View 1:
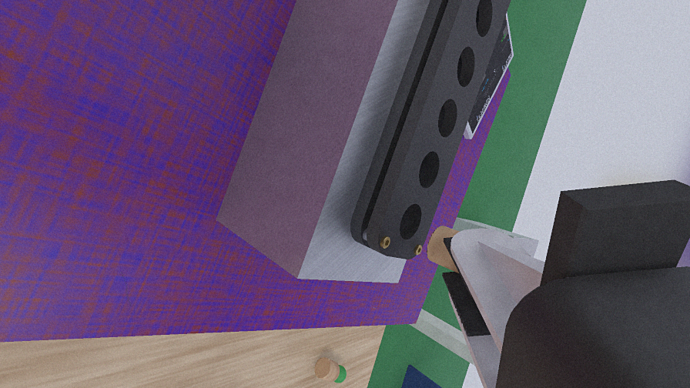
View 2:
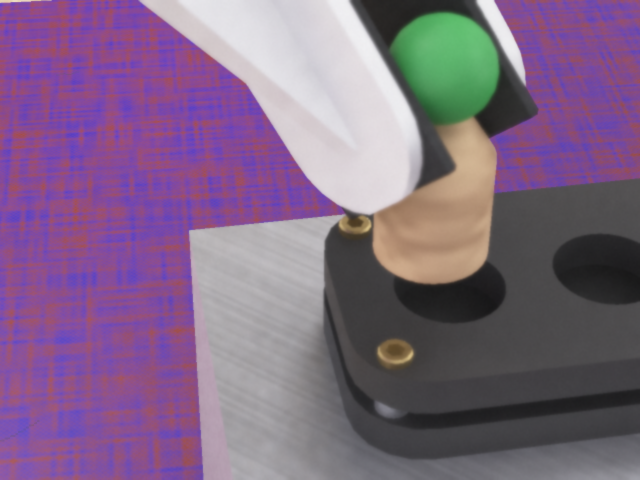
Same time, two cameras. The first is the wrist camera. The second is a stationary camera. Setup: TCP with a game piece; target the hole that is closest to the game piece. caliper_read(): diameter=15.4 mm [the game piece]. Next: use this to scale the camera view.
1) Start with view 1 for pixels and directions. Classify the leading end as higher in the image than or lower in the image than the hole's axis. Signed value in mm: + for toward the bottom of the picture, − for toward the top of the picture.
4.6

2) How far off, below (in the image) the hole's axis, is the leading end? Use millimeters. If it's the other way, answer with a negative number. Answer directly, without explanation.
4.6

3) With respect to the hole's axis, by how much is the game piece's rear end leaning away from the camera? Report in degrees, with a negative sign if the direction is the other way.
0

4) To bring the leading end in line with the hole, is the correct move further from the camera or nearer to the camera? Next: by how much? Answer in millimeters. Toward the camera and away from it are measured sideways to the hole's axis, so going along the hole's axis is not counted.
5.2 mm nearer

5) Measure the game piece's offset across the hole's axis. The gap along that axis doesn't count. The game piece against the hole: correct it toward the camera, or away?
toward the camera
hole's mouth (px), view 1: x=411, y=221
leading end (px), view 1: x=436, y=243
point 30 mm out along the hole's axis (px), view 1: x=481, y=247
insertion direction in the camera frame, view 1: [-0.70, -0.24, 0.67]
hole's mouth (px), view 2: x=449, y=285
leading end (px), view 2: x=430, y=249
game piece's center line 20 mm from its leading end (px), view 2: x=438, y=126
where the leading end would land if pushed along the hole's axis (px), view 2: x=425, y=312
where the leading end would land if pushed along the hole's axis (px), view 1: x=412, y=233

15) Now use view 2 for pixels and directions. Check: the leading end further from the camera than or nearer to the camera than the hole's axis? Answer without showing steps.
nearer

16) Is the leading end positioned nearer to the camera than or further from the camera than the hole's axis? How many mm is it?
6.2 mm nearer
